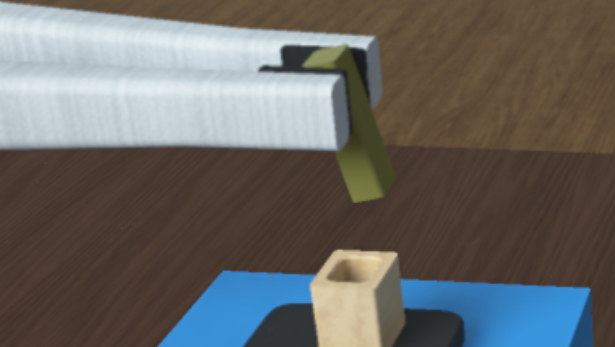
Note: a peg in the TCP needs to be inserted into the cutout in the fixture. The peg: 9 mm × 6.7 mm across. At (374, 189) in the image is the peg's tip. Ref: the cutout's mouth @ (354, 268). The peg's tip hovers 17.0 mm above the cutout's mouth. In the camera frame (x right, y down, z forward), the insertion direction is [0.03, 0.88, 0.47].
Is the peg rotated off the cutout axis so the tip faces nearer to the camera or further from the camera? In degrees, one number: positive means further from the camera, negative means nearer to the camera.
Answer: -2.8
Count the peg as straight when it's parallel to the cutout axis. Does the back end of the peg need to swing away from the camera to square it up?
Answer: No
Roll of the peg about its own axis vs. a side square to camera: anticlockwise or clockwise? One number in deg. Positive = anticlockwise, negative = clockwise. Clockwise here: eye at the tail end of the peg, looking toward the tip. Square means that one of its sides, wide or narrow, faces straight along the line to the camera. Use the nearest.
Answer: -23.9
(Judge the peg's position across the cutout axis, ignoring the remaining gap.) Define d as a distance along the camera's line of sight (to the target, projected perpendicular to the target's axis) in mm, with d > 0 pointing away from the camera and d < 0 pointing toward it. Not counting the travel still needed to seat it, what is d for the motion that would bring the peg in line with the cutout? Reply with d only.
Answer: 2.4
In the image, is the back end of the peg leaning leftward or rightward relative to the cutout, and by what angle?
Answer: Leftward, 12.7°
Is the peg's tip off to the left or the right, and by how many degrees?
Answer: The right, 12.7°
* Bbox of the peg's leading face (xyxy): [351, 175, 397, 203]
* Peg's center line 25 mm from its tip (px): (328, 64)
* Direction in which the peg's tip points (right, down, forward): [0.26, 0.85, 0.46]
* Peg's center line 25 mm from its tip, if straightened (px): (359, 59)
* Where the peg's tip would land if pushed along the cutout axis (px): (384, 271)
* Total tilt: 13.0°
